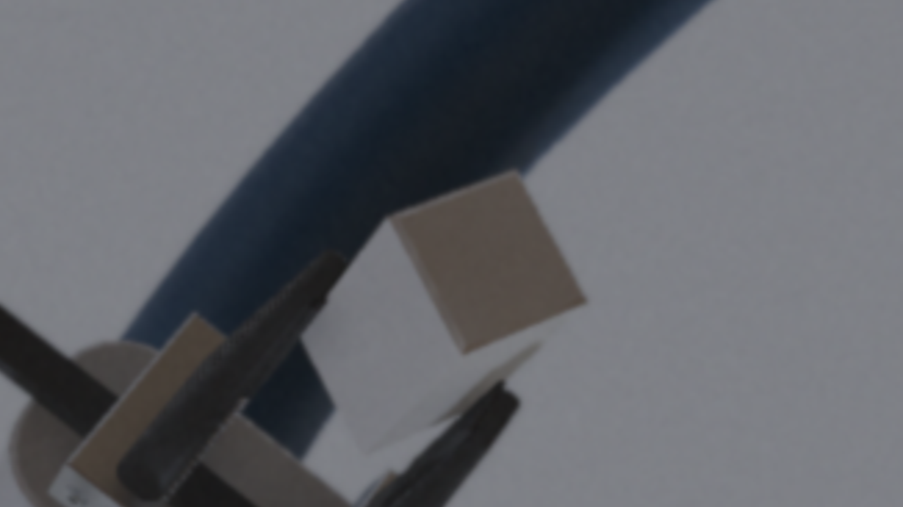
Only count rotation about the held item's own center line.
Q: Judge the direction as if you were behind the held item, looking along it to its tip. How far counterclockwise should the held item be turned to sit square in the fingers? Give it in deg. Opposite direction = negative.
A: -27
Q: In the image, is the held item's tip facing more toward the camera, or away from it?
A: toward
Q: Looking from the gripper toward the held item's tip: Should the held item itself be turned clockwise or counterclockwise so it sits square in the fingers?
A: clockwise
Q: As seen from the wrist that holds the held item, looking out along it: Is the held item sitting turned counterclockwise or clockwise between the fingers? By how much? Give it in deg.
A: 27 degrees counterclockwise
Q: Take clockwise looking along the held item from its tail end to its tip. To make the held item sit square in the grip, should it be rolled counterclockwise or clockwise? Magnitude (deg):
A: 27 degrees clockwise
